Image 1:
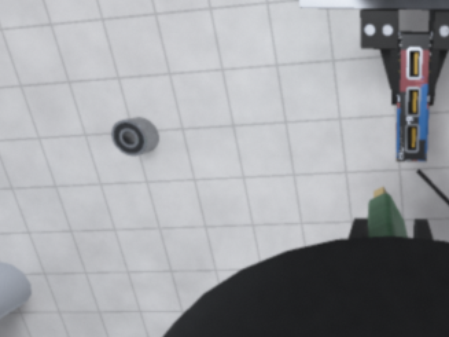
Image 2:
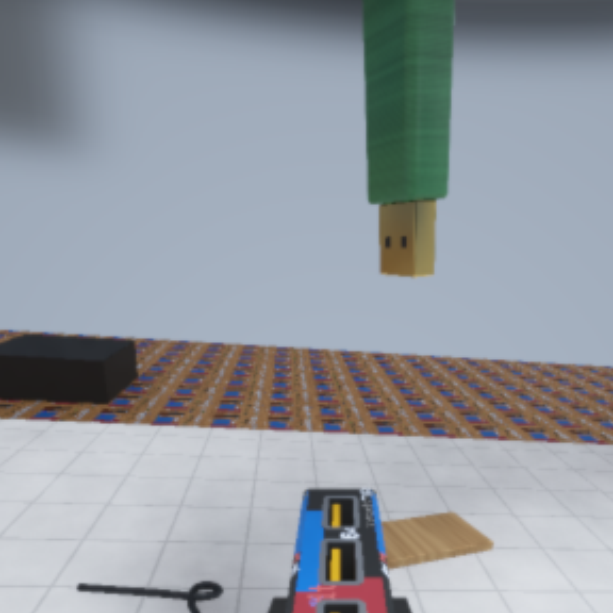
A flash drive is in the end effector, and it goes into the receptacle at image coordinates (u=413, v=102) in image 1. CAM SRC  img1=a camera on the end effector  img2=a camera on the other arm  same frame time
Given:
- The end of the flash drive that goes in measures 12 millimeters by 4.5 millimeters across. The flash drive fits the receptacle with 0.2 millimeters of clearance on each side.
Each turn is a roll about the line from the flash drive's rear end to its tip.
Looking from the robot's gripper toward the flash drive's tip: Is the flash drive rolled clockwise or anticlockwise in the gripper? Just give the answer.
Anticlockwise
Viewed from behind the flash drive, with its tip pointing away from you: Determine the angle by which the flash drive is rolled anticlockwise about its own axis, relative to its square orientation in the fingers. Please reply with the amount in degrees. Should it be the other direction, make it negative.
28
